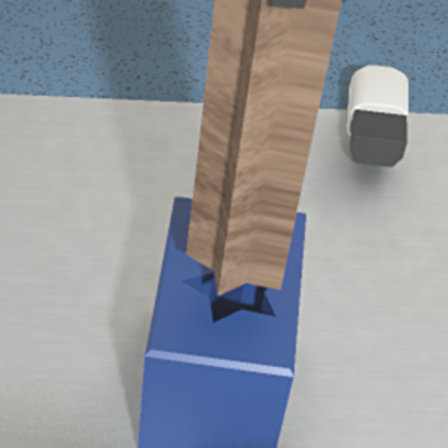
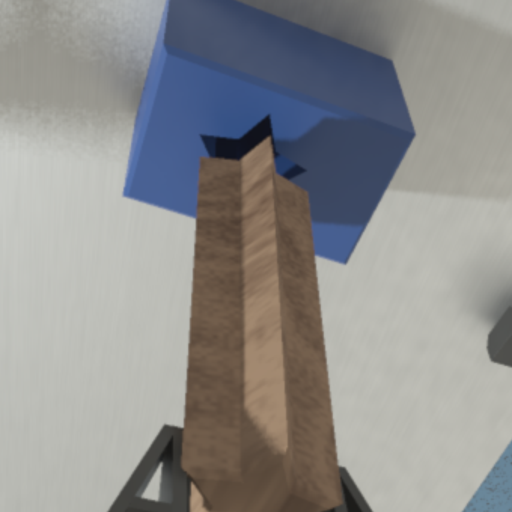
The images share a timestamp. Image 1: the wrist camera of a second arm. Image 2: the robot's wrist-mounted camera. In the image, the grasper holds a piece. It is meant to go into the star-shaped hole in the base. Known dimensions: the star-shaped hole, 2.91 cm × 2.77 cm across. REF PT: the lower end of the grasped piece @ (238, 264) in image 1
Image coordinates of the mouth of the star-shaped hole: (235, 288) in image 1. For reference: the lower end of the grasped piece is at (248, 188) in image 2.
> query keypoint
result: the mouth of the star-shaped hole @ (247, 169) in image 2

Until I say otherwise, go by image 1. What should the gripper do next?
It's lined up and straight, so guide it straight in.
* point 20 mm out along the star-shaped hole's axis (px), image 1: (243, 235)
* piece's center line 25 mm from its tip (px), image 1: (250, 195)
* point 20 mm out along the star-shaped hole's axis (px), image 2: (249, 211)
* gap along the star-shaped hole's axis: 9.2 mm
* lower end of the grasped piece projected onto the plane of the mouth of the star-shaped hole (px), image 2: (247, 169)
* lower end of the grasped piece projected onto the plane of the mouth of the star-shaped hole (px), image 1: (235, 288)
